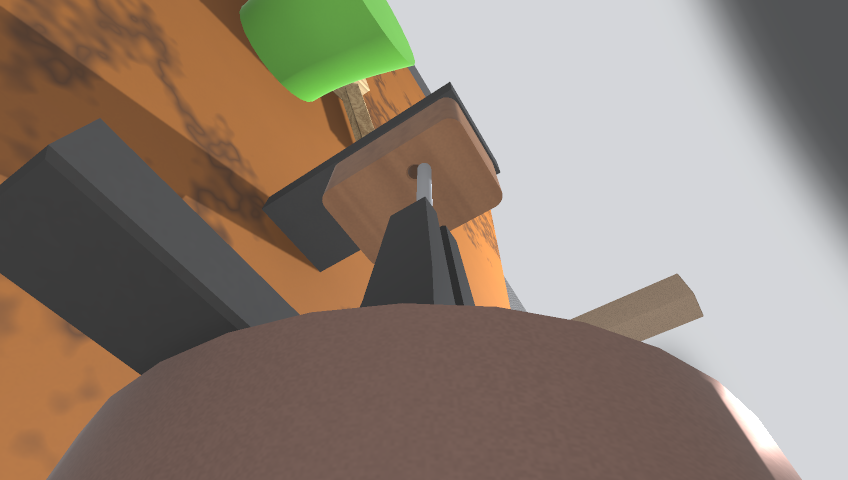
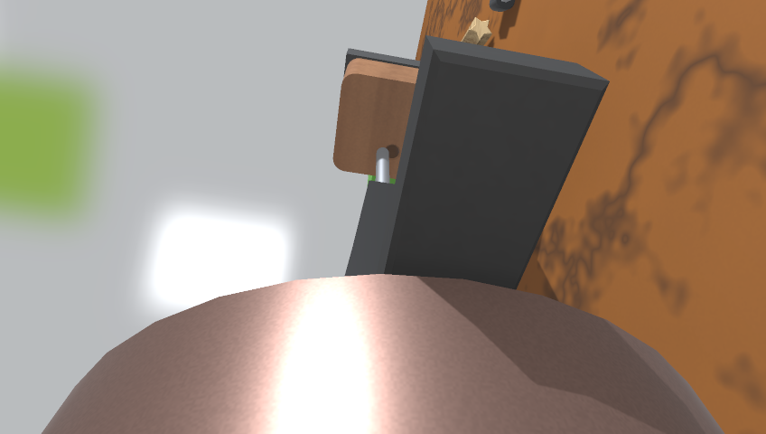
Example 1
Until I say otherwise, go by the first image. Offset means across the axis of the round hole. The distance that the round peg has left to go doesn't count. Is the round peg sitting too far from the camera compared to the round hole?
No
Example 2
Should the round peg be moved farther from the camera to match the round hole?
Yes
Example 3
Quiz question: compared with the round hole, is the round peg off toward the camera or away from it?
Toward it
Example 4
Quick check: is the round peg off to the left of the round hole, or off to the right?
It's off to the right.
